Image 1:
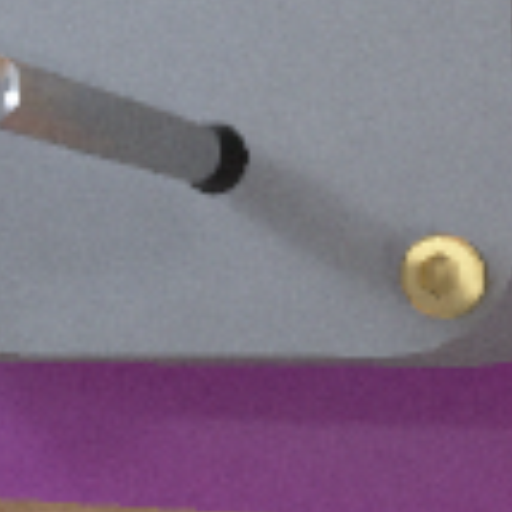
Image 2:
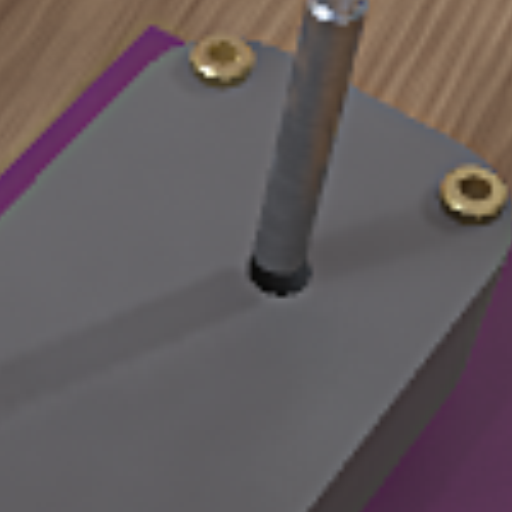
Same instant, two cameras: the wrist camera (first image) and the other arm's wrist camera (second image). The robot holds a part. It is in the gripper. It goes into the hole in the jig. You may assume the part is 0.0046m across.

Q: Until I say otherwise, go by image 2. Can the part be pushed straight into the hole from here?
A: Yes. It's lined up and straight, so guide it straight in.
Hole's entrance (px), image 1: [213, 158]
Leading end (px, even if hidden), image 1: [194, 152]
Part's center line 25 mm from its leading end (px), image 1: [34, 103]
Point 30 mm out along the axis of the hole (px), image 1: [23, 98]
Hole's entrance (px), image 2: [279, 270]
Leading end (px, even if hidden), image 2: [278, 256]
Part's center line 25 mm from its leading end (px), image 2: [324, 56]
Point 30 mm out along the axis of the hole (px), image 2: [336, 28]
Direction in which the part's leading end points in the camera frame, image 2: [0.01, 0.60, 0.80]
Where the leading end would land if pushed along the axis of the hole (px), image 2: [274, 273]
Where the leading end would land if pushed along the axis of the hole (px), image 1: [207, 157]
